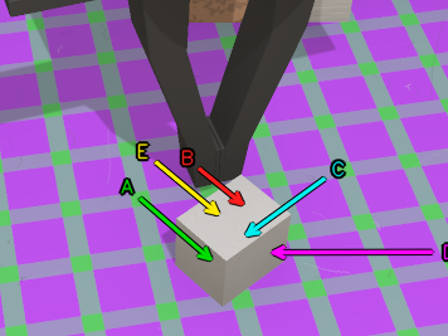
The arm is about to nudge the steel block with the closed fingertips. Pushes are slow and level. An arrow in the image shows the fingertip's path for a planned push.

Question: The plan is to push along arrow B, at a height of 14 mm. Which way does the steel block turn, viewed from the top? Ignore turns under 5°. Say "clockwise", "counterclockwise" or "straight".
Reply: clockwise

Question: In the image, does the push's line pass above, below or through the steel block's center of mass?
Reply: Above it

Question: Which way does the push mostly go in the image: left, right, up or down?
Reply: right

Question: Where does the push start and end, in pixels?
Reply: From (199, 169) to (241, 203)
